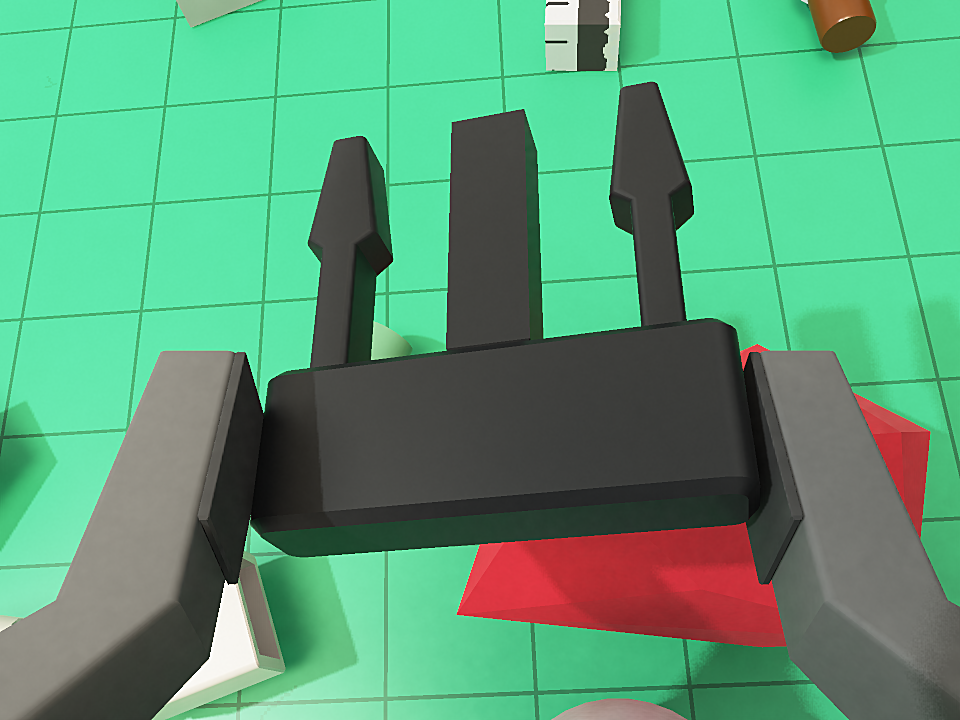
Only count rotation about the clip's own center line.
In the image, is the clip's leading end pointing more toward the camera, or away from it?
away

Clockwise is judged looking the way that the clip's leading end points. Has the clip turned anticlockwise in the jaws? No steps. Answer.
yes

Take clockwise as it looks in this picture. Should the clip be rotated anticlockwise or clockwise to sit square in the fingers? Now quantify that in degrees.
14.8° clockwise

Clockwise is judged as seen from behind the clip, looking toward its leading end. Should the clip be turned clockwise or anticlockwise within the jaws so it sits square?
clockwise
